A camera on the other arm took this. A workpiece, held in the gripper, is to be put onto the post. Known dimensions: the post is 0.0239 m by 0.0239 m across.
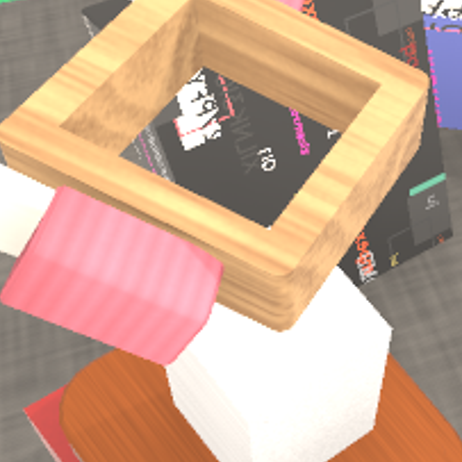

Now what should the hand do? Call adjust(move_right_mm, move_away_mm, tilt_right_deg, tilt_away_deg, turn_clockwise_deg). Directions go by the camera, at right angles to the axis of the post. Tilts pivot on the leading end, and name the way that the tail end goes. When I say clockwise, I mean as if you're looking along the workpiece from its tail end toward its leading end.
adjust(3.6, -7.4, 0, -2, 24)
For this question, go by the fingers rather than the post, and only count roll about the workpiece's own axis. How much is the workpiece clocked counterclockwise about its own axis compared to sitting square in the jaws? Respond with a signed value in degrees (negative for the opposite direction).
-21
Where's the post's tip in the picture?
(272, 311)
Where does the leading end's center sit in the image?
(235, 171)
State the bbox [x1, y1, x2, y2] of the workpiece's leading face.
[16, 29, 423, 338]
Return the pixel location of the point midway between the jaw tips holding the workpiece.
(245, 157)
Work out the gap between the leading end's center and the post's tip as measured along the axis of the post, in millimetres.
23.6
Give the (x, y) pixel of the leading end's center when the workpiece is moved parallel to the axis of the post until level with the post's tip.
(243, 268)
